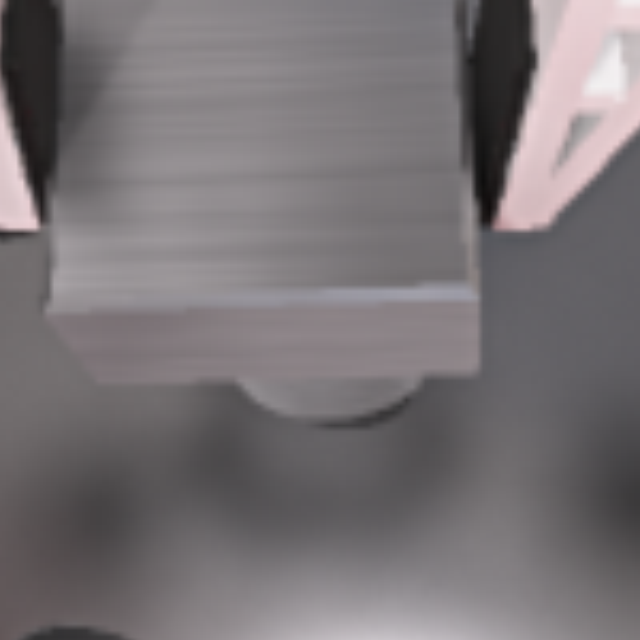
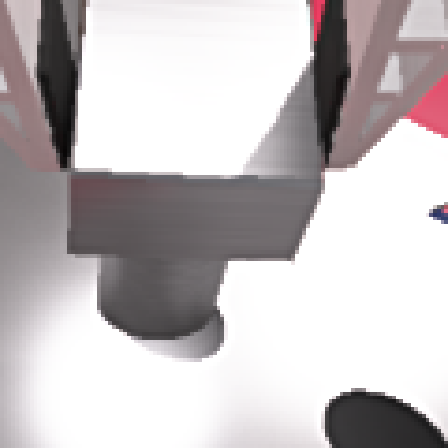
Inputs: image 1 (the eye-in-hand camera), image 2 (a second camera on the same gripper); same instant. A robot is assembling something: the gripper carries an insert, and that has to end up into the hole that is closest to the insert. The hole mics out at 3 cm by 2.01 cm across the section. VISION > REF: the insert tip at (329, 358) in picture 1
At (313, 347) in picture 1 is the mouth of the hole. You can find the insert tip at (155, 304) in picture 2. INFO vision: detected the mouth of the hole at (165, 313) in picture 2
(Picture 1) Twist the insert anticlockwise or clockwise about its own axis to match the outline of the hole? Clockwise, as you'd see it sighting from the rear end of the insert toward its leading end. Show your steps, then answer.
Across its leading end, its midline runs from (232, 361) to (427, 355)
Matched to the hole, that would run from (246, 313) to (415, 404)
So it's rolled about 30° anticlockwise
Answer: clockwise
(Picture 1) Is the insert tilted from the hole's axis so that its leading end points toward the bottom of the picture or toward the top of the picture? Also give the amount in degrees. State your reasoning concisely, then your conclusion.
Leading end at (329, 358)
50 mm back along its center line: (296, 241)
If it were straight, that would be at (316, 243)
The difference has a component of 2.4 px toward the top of the picture
At about 8.67 px/mm, that's 2.4 / 8.67 = 0.3 mm
Its rear end leans asin(0.3 / 50) = 0° that way
Answer: 0°
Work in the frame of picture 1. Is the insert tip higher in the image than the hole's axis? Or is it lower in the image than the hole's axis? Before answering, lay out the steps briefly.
Leading end at (329, 358), hole at (313, 347)
Gap along the axis ≈ 0.7 mm
Pushed straight in, it lands at (330, 359)
Its miss has a component of 12.6 px toward the bottom of the picture
Scale that way ≈ 7.13 px/mm
Offset = 12.6 / 7.13 = 1.8 mm
Answer: lower
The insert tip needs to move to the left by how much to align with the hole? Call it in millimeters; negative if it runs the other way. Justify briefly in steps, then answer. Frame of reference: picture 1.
Leading end at (329, 358), hole at (313, 347)
Gap along the axis ≈ 0.7 mm
Pushed straight in, it lands at (330, 359)
Its miss has a component of 16.0 px to the right
Scale that way ≈ 7.33 px/mm
Offset = 16.0 / 7.33 = 2.2 mm
Answer: +2.2
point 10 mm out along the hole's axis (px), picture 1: (310, 327)
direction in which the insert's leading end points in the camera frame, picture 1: [0.10, 0.35, 0.93]
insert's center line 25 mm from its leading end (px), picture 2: (164, 256)
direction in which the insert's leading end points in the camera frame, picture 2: [-0.10, 0.53, 0.84]
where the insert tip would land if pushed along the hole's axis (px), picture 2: (155, 306)
